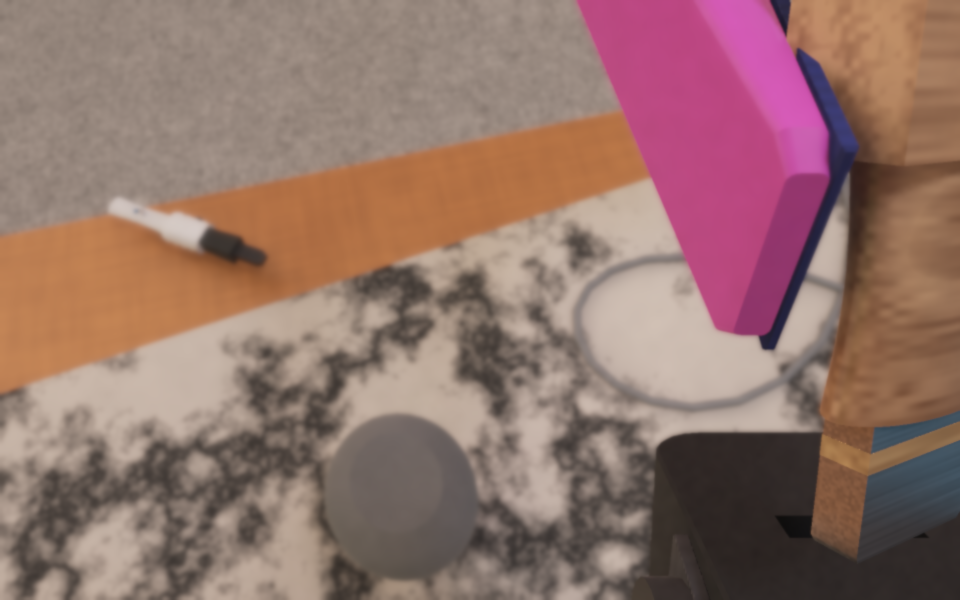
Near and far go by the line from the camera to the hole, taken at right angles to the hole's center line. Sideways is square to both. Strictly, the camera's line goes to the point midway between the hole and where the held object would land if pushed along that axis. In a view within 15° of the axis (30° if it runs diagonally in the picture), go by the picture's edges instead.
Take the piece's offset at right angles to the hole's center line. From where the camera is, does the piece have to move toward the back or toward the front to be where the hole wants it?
back

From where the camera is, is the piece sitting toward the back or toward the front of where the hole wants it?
front

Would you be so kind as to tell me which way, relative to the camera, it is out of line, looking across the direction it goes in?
Toward the camera

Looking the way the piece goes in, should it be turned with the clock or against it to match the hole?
With it

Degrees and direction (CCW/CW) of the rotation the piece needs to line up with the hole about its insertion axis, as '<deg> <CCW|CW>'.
31.5 CW

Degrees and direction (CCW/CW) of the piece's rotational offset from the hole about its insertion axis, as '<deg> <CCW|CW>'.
31.5 CCW

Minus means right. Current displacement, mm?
-2.5 mm
